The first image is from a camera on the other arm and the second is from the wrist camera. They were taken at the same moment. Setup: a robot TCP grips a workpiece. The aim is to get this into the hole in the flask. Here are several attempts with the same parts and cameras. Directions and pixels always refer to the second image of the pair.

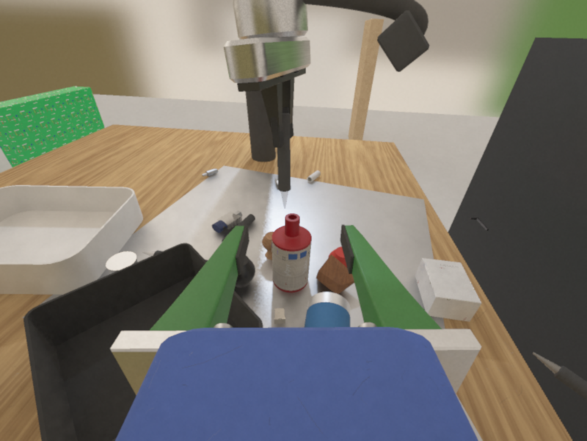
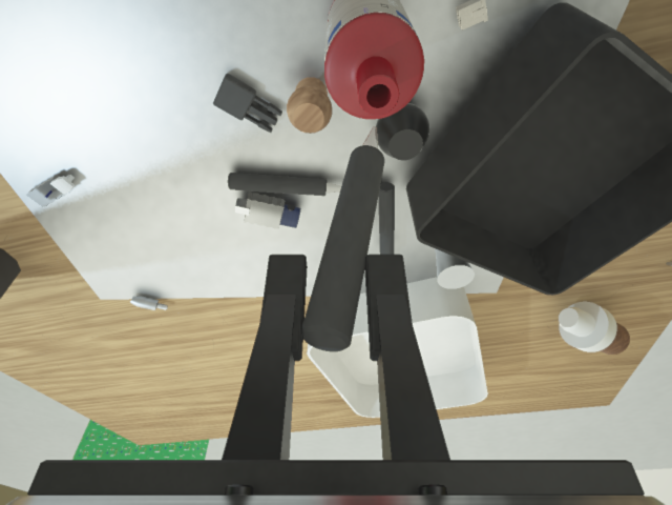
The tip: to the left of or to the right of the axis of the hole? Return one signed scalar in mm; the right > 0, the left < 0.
-3.7
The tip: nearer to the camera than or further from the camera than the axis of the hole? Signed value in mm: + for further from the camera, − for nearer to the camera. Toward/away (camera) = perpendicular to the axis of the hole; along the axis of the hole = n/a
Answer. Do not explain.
8.9
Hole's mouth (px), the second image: (378, 96)
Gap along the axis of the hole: 7.9 mm

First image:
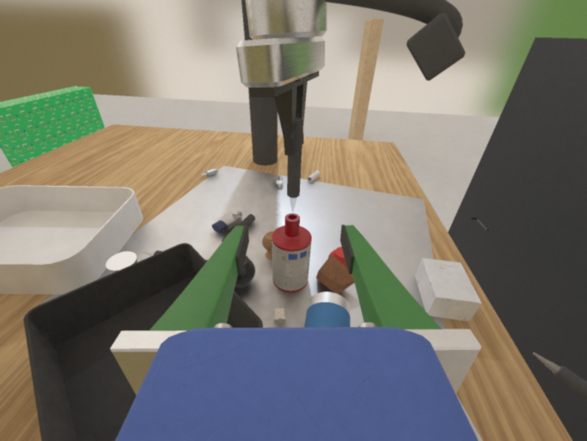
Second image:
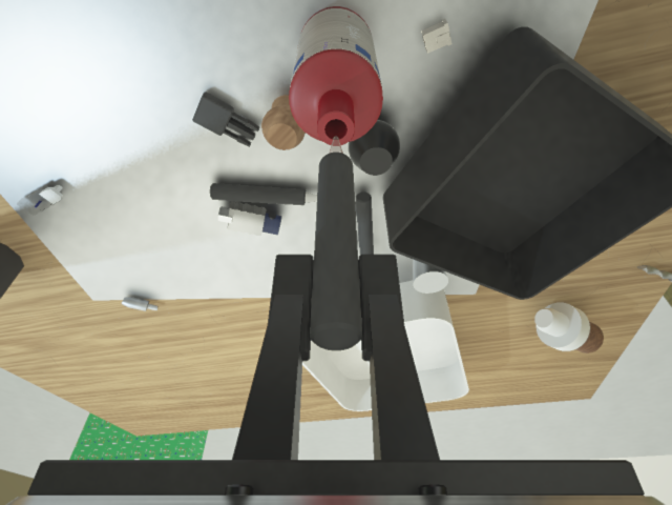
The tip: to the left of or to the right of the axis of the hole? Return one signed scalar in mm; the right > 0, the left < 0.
0.0
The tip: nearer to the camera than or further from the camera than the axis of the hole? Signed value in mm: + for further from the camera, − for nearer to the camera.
0.0
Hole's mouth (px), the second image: (336, 129)
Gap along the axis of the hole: 6.7 mm

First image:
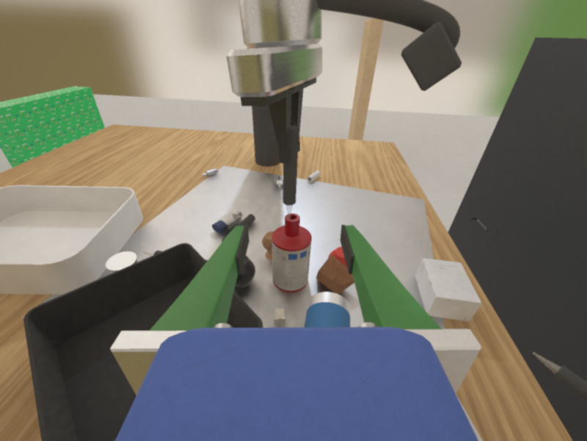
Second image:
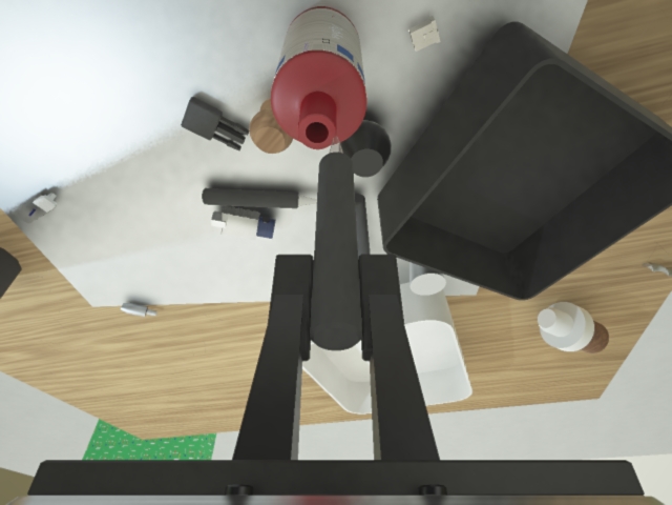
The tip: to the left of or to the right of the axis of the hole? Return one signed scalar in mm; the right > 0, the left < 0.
8.1
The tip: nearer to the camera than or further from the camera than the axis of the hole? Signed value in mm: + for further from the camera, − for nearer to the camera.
0.7
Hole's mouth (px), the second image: (316, 132)
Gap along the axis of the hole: 2.2 mm

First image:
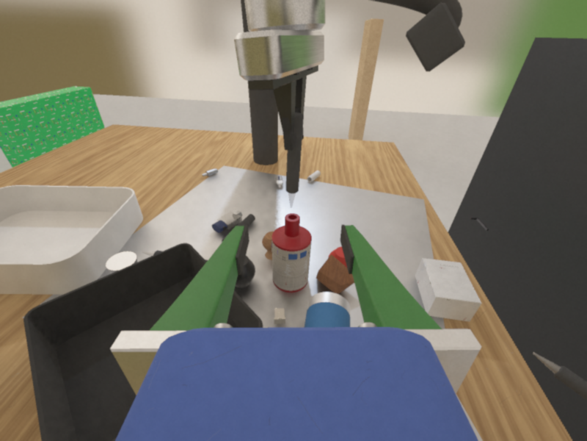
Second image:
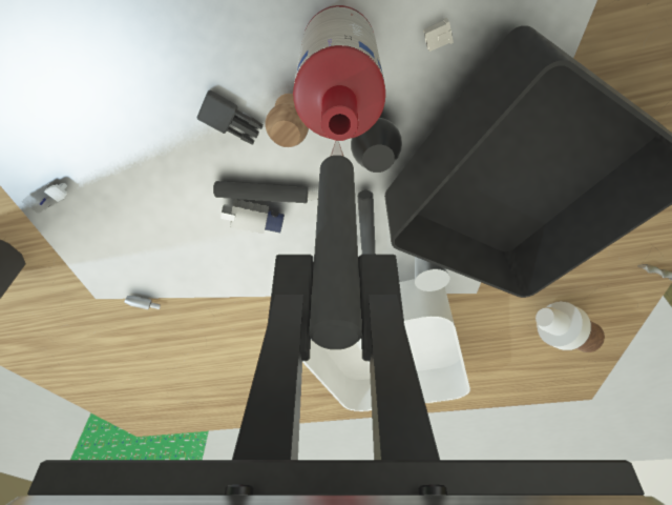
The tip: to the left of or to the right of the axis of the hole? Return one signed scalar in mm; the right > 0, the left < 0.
-1.2
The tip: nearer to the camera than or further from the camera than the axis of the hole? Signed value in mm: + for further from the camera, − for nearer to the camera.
2.3
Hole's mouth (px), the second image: (339, 124)
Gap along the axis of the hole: 10.7 mm
